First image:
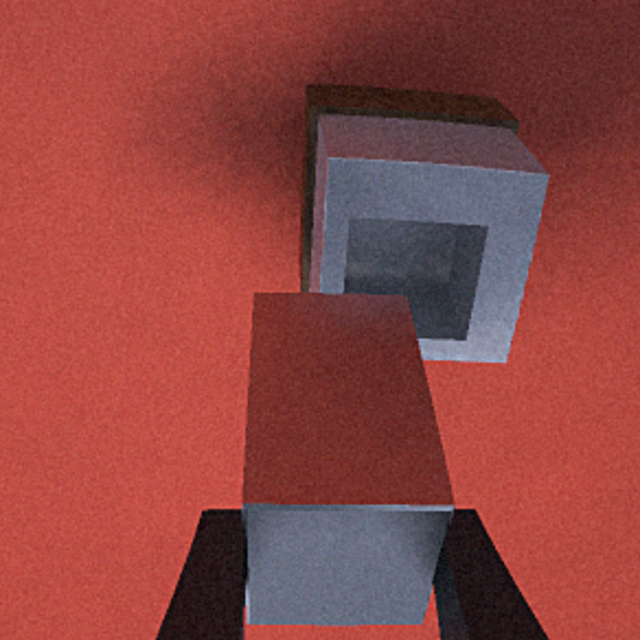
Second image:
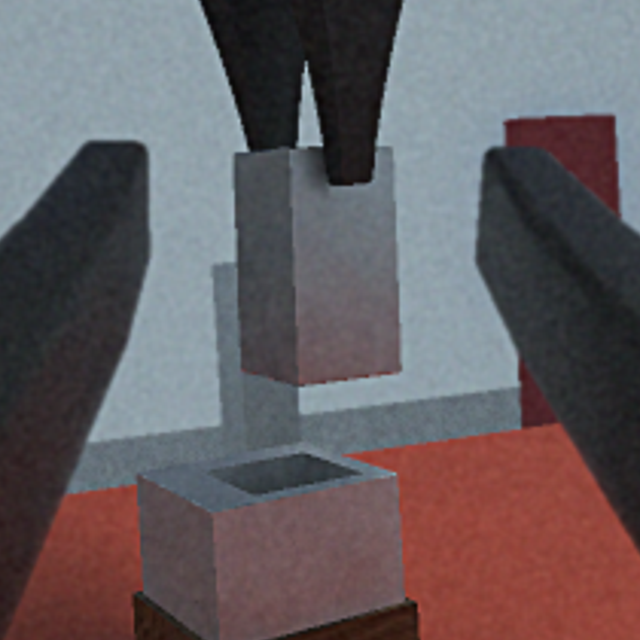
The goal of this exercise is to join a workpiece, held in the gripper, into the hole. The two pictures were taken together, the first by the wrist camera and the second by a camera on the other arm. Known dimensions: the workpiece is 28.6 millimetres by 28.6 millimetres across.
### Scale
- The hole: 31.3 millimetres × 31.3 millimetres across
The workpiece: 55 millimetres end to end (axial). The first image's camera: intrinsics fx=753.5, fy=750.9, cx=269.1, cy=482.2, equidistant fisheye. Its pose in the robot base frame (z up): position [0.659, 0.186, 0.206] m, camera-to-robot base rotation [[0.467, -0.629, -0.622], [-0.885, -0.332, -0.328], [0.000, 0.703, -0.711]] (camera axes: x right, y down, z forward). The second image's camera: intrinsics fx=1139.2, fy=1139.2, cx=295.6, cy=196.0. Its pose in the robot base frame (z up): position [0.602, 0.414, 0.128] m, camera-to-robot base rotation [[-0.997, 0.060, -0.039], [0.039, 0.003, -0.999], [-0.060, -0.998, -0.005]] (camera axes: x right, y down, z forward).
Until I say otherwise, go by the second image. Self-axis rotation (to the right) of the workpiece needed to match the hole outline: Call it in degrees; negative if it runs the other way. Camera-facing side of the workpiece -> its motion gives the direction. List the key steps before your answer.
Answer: Across its tip, its midline runs from x=270, y=379 to x=366, y=366
Matched to the hole, that would run from x=270, y=379 to x=367, y=366
So it's rolled about 1° to the right
Answer: -1

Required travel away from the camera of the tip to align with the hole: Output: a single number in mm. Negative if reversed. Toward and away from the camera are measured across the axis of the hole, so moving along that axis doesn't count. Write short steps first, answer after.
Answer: The second image: tip at x=319, y=372, hole at x=281, y=472
The first image: tip at x=327, y=353, hole at x=412, y=282
Let g be the gap along the axis, d the offset away from the second image's camera, and s the offset to the right in the second image
s ≈ 11.3 mm
In the second image it looks 23.0 mm out along the axis: 0.97 g + 0.24 d = 23.0
In the first image it looks -20.2 mm across the axis (right is positive): 0.63 d - 0.77 s = -20.2
Solving: g = 28.2 mm, d = -18.3 mm
Answer: 18.3

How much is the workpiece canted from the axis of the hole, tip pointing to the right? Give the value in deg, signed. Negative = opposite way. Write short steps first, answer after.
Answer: Tip at x=319, y=372
50 mm back along its center line: x=312, y=168
If it were straight, that would be at x=307, y=168
The difference has a component of 4.5 px to the right
At about 4.1 px/mm, that's 4.5 / 4.1 = 1.1 mm
Its rear end leans asin(1.1 / 50) = 1° that way, so its tip points to the left
Answer: -1

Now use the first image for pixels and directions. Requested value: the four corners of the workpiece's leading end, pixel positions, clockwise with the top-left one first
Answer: x=257, y=293, x=402, y=296, x=388, y=407, x=258, y=405

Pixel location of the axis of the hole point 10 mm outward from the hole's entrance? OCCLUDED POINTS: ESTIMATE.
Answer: x=419, y=304

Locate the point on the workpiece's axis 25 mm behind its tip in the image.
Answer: x=333, y=437

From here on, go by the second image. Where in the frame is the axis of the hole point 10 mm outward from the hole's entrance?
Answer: x=278, y=434

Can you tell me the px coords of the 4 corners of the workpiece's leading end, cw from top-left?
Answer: x=244, y=372, x=337, y=360, x=398, y=373, x=299, y=386

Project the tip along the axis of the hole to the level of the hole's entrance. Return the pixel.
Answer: x=326, y=487

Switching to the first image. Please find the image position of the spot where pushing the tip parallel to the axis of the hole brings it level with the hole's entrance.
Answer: x=319, y=283
